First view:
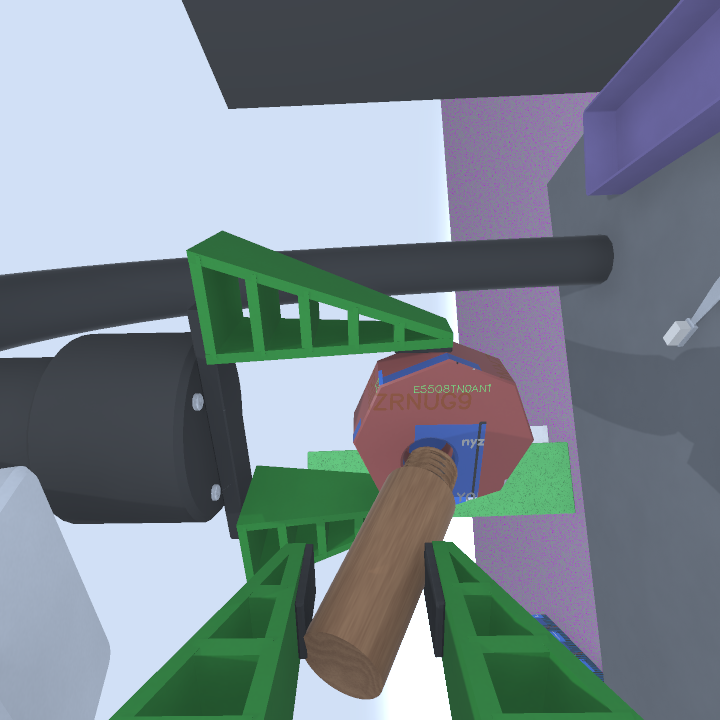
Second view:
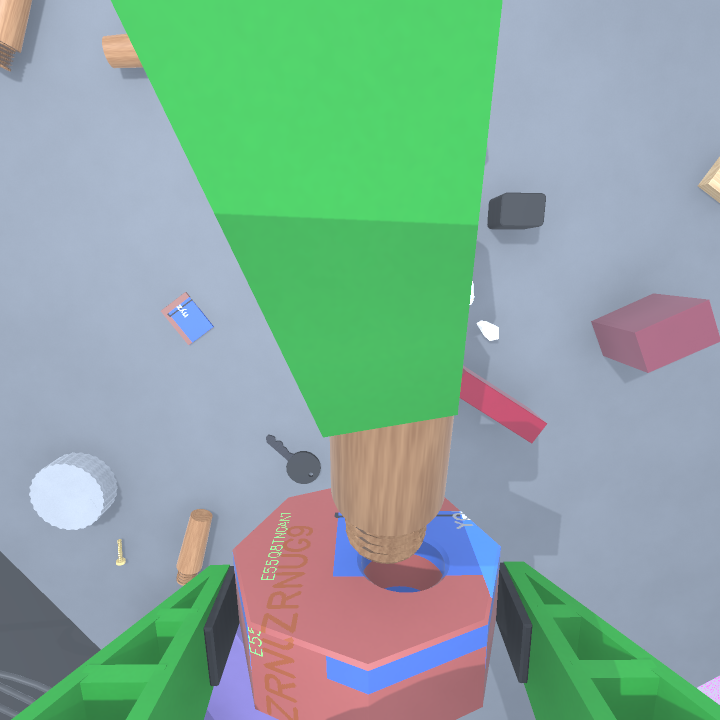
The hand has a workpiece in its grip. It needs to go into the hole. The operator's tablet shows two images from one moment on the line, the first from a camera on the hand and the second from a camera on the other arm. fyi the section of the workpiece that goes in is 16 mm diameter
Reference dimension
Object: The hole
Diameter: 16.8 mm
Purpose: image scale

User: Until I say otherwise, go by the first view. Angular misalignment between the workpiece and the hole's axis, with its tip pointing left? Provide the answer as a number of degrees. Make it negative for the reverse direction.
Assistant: -24
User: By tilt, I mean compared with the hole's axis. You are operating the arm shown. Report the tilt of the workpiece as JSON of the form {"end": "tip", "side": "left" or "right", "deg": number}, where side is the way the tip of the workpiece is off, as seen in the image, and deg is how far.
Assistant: {"end": "tip", "side": "right", "deg": 24}
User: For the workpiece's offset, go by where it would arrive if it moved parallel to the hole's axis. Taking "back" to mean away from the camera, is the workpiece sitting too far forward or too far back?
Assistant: too far forward
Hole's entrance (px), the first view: [429, 461]
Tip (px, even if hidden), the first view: [432, 467]
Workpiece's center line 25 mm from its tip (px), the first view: [405, 526]
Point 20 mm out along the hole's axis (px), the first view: [439, 506]
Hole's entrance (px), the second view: [402, 558]
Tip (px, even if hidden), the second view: [385, 527]
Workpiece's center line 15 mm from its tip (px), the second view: [387, 479]
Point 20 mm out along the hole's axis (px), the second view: [403, 467]
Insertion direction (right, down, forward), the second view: [0.02, 0.97, 0.23]
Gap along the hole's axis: 7 mm
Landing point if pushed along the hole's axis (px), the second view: [385, 559]
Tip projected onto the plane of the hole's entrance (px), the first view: [429, 452]
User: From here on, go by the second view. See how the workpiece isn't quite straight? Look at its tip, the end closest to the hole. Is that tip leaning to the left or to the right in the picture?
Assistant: Left
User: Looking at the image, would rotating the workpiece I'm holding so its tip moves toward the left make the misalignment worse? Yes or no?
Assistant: Yes
